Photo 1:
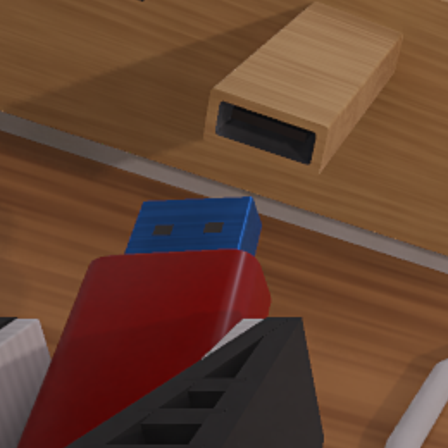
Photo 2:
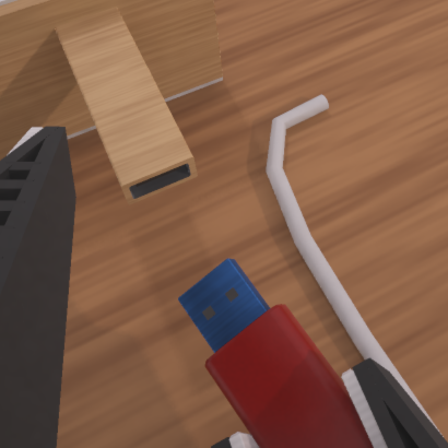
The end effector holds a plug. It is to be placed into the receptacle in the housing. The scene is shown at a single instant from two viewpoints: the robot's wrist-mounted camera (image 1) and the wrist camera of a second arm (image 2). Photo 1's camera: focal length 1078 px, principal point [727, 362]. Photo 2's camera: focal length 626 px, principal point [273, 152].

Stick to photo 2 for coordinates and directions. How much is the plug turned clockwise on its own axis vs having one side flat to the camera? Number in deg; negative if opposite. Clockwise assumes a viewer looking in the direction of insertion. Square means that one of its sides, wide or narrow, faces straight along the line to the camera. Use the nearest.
-13.4
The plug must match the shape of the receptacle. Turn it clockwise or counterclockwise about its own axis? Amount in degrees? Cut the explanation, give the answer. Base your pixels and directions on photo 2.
Clockwise, 20.3°
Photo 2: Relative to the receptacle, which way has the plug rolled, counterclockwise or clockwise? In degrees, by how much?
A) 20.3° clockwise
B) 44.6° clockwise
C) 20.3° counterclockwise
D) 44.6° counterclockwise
C
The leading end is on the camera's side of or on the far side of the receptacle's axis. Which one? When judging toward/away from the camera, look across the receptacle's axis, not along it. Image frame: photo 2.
Far side
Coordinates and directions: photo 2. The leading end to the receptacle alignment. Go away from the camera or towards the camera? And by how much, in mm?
Towards, 1.7 mm
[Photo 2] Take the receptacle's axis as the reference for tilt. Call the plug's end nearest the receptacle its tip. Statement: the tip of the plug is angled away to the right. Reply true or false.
false
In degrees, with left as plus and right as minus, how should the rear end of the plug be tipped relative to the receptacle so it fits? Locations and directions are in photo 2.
+10.2°
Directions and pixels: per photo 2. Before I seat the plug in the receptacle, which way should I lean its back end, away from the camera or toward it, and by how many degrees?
Toward the camera, by 11.9 degrees.
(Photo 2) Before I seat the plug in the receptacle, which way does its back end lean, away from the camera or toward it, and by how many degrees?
Away from the camera, by 11.9 degrees.
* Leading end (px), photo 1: [203, 213]
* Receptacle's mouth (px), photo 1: [265, 133]
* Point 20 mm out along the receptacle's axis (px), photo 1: [211, 192]
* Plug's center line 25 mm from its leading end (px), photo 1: [157, 367]
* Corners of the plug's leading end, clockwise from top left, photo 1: [142, 200], [253, 195], [263, 225], [155, 231]
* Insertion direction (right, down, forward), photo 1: [-0.05, -0.52, 0.85]
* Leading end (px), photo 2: [205, 278]
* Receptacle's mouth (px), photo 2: [160, 181]
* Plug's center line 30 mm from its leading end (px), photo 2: [305, 419]
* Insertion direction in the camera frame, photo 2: [-0.44, -0.74, 0.50]
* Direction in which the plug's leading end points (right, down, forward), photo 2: [-0.60, -0.75, 0.28]
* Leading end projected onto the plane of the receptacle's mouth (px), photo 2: [162, 185]
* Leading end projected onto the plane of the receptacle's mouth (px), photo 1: [265, 145]
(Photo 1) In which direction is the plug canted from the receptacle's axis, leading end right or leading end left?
Left
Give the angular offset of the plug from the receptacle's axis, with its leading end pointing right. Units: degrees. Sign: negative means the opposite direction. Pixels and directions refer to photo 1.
-6.0
